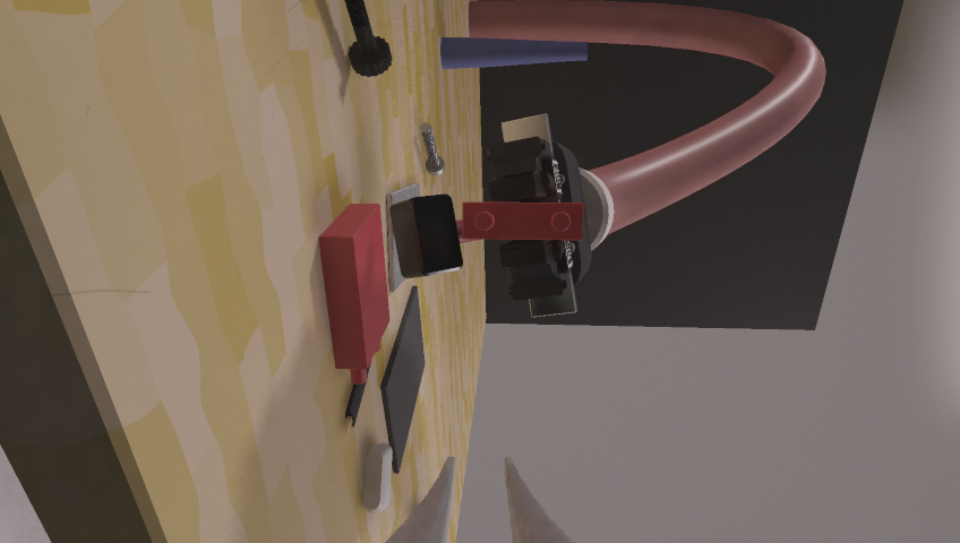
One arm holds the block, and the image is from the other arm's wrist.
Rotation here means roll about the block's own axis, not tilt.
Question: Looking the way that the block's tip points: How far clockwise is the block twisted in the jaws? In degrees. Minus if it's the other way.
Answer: -10
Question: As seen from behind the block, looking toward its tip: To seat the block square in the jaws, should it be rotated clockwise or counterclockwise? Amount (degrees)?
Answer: 10 degrees clockwise
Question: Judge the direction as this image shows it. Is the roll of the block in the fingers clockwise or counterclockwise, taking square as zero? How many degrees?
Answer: 10 degrees clockwise
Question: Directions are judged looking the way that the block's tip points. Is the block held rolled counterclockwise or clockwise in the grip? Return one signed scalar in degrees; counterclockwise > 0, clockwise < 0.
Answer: 10
